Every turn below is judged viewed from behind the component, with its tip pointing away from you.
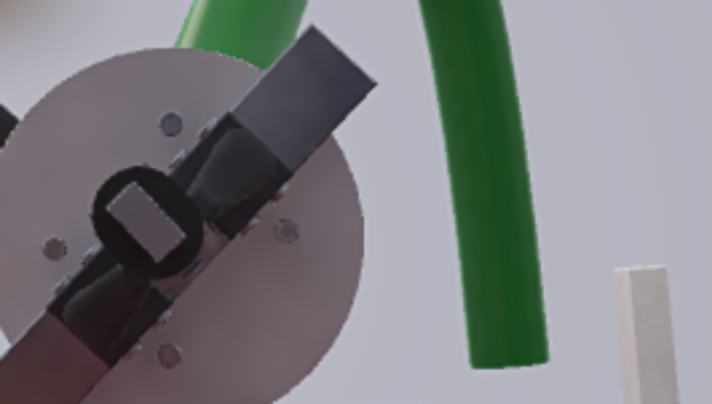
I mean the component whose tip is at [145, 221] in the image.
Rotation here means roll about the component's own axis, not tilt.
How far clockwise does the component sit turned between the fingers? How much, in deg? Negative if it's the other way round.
-3
